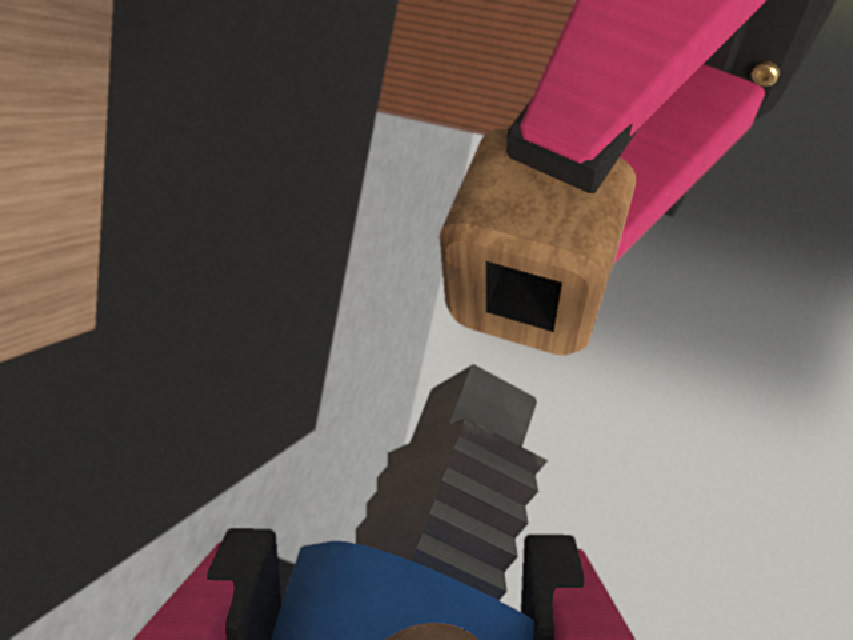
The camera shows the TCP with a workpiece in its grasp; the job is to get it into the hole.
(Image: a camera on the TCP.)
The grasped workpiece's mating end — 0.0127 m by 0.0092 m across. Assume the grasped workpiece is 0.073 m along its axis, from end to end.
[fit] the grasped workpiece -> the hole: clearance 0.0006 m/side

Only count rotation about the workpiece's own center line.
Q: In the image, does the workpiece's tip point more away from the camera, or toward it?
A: away
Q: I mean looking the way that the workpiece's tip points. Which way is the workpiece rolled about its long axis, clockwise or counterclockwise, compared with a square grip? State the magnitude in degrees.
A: 25° clockwise
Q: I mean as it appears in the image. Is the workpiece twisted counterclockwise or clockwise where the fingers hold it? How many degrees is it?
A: 25° clockwise
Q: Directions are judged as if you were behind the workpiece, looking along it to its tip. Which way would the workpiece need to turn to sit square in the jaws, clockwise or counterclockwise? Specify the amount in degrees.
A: 25° counterclockwise
